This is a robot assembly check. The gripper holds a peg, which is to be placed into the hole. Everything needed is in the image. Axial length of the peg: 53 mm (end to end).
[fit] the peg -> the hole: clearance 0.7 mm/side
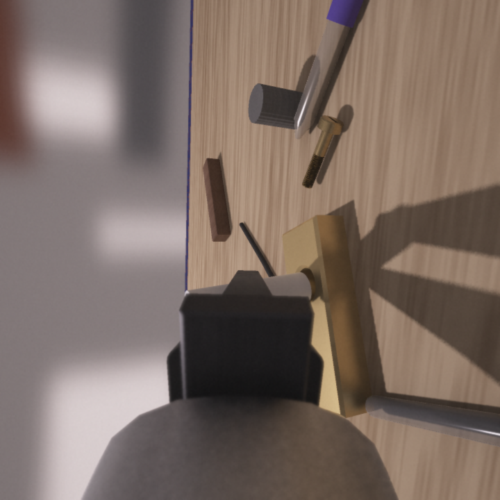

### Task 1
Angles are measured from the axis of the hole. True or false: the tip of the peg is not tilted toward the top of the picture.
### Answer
False

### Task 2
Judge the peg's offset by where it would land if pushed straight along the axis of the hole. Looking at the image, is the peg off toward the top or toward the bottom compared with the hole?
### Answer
It's off toward the bottom of the image.

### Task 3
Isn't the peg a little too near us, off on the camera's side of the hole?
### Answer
Yes

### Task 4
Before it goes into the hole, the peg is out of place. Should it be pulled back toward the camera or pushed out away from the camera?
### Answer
Pushed out
